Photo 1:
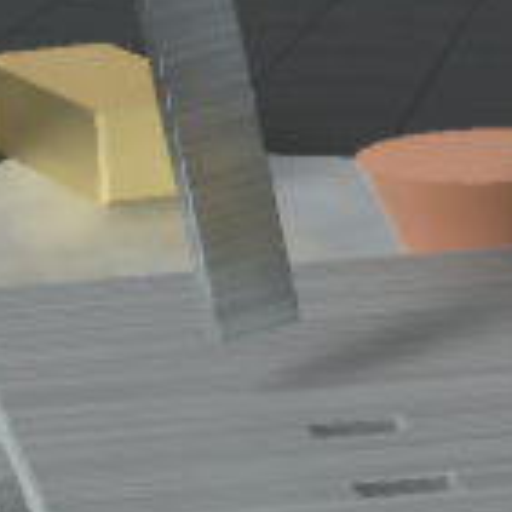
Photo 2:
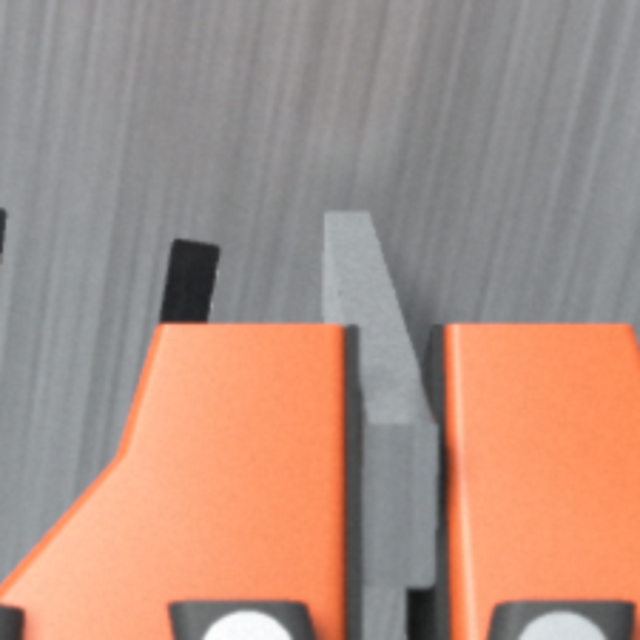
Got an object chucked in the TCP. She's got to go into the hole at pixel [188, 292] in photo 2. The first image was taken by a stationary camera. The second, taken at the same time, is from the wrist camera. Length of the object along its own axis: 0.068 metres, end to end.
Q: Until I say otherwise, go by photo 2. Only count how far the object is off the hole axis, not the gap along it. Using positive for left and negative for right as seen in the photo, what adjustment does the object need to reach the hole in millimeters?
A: +12.7 mm

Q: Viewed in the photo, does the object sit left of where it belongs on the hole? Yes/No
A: No

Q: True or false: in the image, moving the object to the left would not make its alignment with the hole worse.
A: True

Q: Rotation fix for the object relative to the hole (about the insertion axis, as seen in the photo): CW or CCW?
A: CW

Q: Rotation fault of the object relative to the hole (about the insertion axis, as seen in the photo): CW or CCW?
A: CCW

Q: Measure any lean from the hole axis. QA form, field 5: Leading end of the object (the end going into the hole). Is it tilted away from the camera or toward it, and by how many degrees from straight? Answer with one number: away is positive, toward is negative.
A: 9°

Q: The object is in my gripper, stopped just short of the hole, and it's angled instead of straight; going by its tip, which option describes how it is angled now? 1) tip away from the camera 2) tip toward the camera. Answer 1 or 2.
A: 1

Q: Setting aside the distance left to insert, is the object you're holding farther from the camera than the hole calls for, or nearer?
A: Nearer
